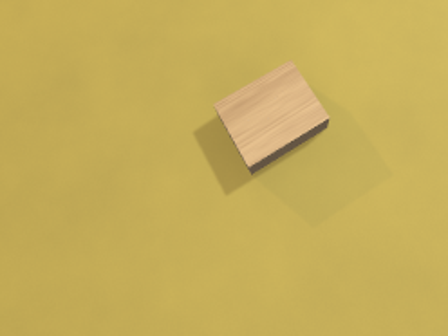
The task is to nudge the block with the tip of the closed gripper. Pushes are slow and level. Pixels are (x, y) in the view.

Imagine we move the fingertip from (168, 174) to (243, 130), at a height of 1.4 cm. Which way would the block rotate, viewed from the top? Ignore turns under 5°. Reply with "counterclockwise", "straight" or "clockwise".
straight
